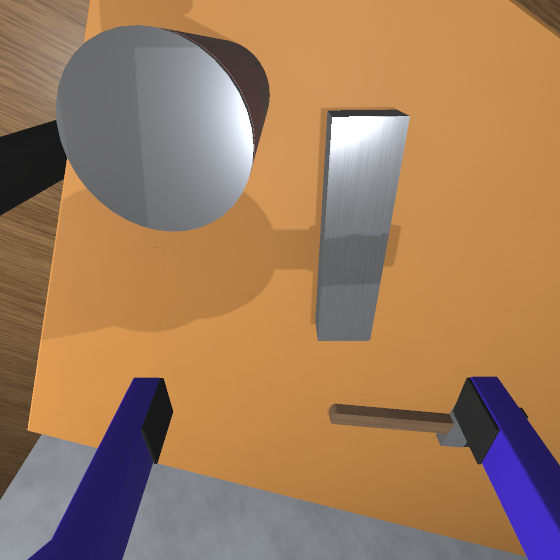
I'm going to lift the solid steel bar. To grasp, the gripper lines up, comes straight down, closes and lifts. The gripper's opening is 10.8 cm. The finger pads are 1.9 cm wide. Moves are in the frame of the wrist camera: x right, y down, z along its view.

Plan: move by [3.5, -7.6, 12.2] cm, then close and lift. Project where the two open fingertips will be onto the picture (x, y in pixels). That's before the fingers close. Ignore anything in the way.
[270, 235] and [420, 233]

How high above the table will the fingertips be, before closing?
0.6 cm

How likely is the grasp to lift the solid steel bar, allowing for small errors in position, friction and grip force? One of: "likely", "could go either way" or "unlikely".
likely

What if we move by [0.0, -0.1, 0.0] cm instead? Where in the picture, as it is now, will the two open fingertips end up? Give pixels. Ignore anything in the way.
[169, 392] and [459, 392]

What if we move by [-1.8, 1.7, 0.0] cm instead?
[120, 439] and [409, 439]

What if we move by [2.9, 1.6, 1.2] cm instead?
[248, 424] and [513, 424]

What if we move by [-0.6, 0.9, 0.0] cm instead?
[152, 418] and [441, 418]
